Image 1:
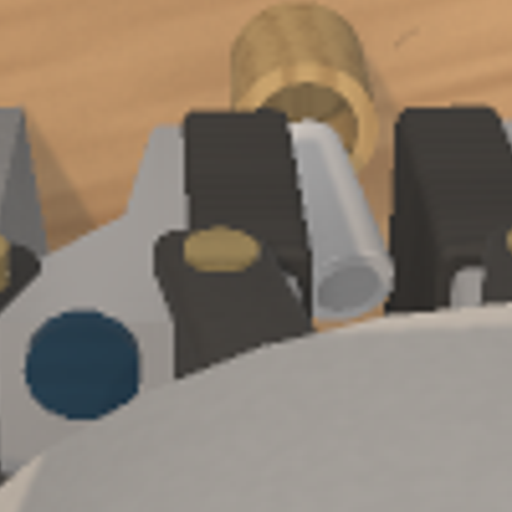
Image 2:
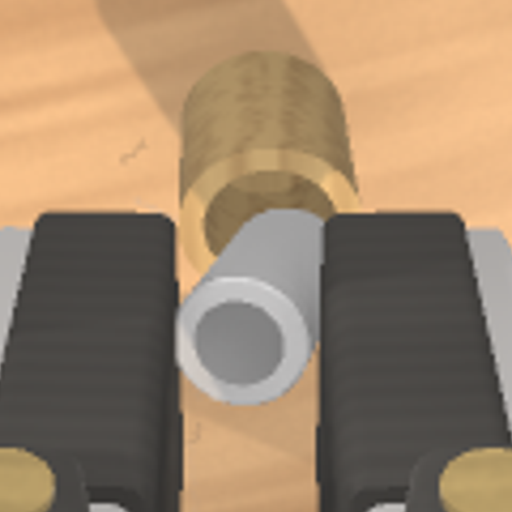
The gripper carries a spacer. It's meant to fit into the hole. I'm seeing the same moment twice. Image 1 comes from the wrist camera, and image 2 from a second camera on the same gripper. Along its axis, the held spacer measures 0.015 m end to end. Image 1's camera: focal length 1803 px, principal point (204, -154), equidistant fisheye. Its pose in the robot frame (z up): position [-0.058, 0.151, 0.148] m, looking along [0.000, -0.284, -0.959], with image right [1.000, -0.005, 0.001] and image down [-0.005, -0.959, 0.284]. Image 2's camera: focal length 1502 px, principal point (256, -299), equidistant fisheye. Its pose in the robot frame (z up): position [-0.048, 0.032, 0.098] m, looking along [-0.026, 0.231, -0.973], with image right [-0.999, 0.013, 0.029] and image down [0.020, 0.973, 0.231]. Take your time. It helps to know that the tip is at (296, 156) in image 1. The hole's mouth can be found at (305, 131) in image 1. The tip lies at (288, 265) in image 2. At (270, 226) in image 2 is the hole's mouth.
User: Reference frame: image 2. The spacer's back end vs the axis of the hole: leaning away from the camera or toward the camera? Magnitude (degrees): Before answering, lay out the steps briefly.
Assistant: Tip at (288, 265)
10 mm back along its center line: (256, 316)
If it were straight, that would be at (296, 362)
The difference has a component of 41.5 px toward the camera
At about 13.55 px/mm, that's 41.5 / 13.55 = 3.1 mm
Its back end leans asin(3.1 / 10) = 18° that way, so its tip points away from the camera
=> toward, 18°
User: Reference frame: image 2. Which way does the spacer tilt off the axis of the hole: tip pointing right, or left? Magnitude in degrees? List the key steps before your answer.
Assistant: Tip at (288, 265)
10 mm back along its center line: (256, 316)
If it were straight, that would be at (296, 362)
The difference has a component of 36.7 px left
At about 17.66 px/mm, that's 36.7 / 17.66 = 2.1 mm
Its back end leans asin(2.1 / 10) = 12° that way, so its tip points right
=> right, 12°
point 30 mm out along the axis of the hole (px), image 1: (328, 322)
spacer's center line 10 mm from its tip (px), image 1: (331, 244)
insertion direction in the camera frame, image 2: [-0.03, -0.23, 0.97]
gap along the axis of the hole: 4.6 mm
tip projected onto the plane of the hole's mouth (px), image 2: (284, 225)
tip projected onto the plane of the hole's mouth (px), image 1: (293, 131)
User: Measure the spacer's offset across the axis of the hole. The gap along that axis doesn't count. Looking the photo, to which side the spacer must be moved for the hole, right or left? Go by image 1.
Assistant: Right
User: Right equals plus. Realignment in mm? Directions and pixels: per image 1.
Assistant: 0.9 mm
